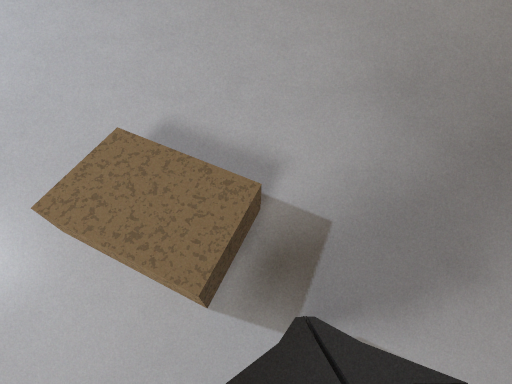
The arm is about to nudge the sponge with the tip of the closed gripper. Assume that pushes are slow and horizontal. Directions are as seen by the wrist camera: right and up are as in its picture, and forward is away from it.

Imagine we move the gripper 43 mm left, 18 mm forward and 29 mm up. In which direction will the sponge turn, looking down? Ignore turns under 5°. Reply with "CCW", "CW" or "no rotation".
no rotation
